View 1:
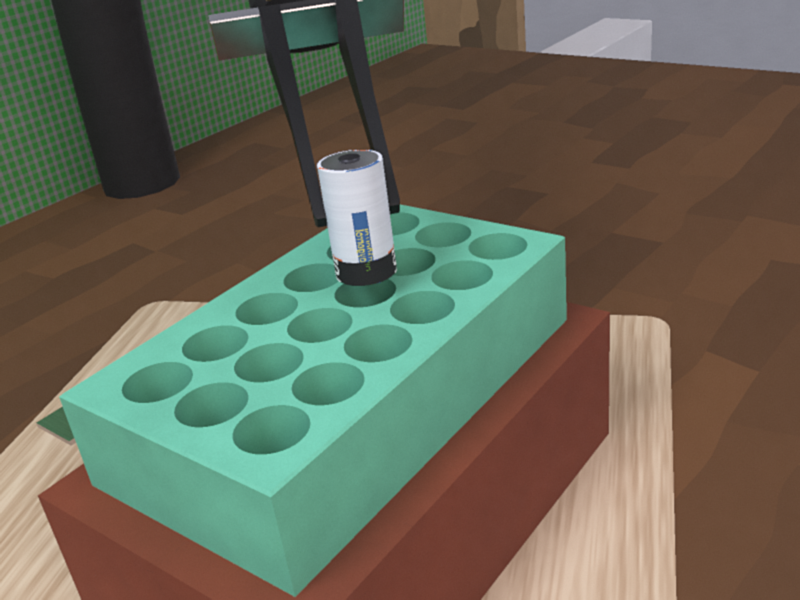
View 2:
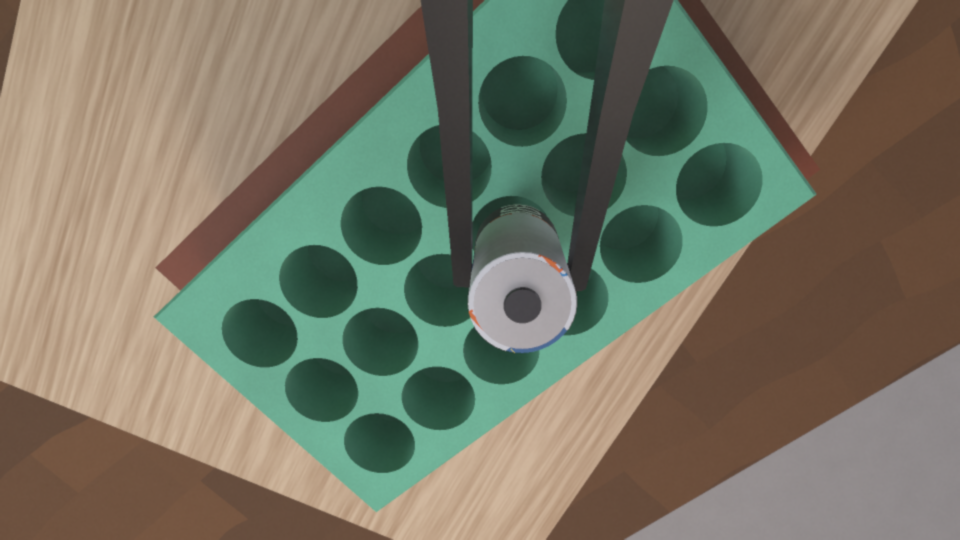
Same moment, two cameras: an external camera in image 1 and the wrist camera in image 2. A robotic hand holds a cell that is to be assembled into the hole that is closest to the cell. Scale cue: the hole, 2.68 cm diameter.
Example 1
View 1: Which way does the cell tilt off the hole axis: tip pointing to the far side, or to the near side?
near side

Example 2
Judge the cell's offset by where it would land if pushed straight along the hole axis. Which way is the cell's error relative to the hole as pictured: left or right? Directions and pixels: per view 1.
Right

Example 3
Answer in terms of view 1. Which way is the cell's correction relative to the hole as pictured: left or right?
Left
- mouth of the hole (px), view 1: (365, 291)
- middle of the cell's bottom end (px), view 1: (366, 272)
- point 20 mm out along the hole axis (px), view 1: (359, 249)
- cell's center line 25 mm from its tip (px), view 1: (358, 218)
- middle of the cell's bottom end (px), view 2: (516, 244)
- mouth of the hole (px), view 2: (511, 235)
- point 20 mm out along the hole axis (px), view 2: (512, 256)
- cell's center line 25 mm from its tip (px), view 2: (519, 270)
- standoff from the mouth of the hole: 8.9 mm
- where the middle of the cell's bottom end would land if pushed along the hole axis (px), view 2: (516, 236)
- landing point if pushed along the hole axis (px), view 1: (369, 290)
